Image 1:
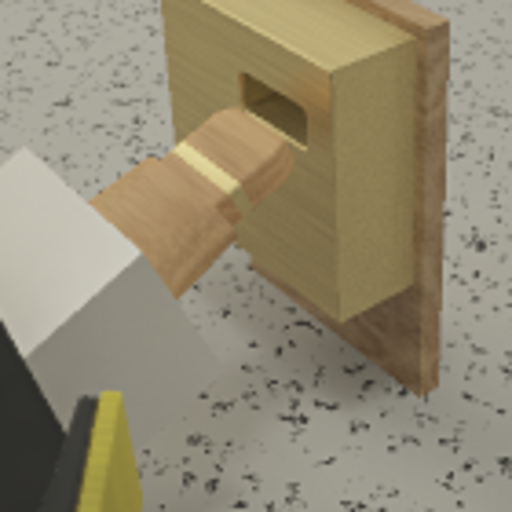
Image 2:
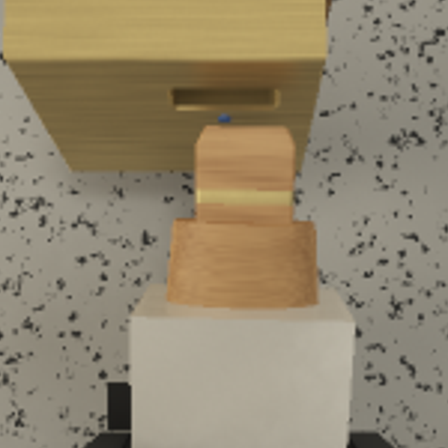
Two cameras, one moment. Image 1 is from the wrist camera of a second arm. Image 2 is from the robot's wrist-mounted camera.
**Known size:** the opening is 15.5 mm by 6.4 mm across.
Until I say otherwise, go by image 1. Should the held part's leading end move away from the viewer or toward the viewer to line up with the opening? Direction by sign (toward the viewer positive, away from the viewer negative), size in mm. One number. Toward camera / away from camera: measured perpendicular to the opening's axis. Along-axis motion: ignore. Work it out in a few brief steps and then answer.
Image 1: tip at (265, 133), opening at (272, 109)
Image 2: tip at (246, 126), opening at (223, 99)
Let g be the gap along the axis, d the offset away from image 1's camera, and s the offset downward in image 1
s ≈ 2.7 mm
In image 1 it looks 2.2 mm out along the axis: 0.87 g + 0.5 d = 2.2
In image 2 it looks 3.4 mm across the axis (right is positive): -0.81 d + 0.59 s = 3.4
Solving: g = 3.8 mm, d = -2.2 mm
Answer: -2.2
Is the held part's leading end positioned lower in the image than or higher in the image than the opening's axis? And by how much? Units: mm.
Lower, 2.7 mm
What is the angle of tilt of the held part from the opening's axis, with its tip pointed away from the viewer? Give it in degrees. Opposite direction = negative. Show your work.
If it were straight, the held part would be seen about 61° from end-on
It's seen about 76° from end-on
Its rear end leans 76 - 61 = 15° away from the viewer, so its tip points toward the viewer
Answer: -15
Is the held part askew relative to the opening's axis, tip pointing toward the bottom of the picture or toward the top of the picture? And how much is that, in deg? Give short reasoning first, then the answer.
Tip at (265, 133)
30 mm back along its center line: (102, 275)
If it were straight, that would be at (78, 213)
The difference has a component of 67.4 px toward the bottom of the picture
At about 7.55 px/mm, that's 67.4 / 7.55 = 8.9 mm
Its rear end leans asin(8.9 / 30) = 17° that way, so its tip points toward the top of the picture
Answer: Up, 17°
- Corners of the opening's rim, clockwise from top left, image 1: (239, 71), (304, 110), (306, 150), (242, 109)
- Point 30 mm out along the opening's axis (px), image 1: (89, 186)
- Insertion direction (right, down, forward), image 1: [0.76, -0.41, 0.50]
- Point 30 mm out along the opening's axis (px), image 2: (223, 300)
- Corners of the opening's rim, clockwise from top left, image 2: (169, 89), (277, 89), (275, 109), (173, 109)
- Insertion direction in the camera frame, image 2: [0.00, -1.00, 0.08]
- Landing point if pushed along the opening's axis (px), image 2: (246, 102)
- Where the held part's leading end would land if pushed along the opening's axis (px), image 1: (286, 124)
